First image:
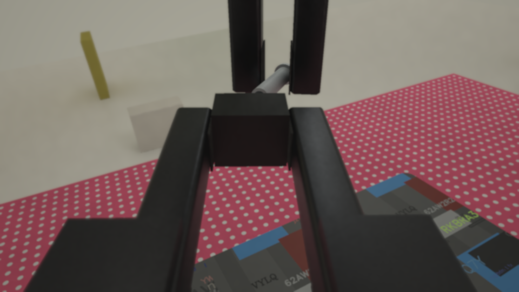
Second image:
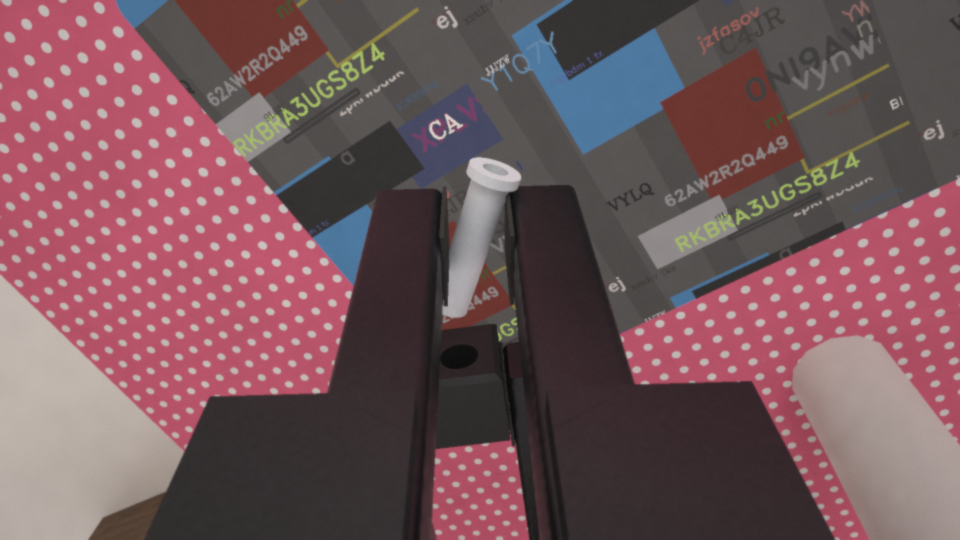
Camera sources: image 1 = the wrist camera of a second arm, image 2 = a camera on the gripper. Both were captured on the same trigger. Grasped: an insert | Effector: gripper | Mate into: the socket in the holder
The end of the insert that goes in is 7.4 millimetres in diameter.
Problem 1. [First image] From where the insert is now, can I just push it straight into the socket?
Not yet. Tilt the insert's rear end 24° left and 3° towards the camera, pivoting on its leading end. Then push it straight in.

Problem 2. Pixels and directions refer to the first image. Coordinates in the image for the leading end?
(259, 96)

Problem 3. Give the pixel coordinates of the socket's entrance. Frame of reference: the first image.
(260, 111)

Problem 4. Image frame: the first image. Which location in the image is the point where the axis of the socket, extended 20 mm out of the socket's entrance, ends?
(259, 90)

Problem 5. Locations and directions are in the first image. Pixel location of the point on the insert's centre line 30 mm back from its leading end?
(284, 74)

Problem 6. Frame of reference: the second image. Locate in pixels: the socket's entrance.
(459, 356)

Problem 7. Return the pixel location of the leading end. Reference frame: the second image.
(449, 306)

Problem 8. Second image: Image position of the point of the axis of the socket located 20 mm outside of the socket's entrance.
(444, 278)

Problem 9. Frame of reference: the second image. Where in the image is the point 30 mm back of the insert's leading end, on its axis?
(493, 175)

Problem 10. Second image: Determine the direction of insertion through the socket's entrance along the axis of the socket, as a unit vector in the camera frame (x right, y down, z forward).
[0.13, 0.85, 0.51]

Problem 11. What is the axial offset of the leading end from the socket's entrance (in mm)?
13.2 mm

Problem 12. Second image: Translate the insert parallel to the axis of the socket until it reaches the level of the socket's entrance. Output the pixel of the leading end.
(459, 356)

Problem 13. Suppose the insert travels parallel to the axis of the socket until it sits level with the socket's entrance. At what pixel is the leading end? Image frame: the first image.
(260, 111)
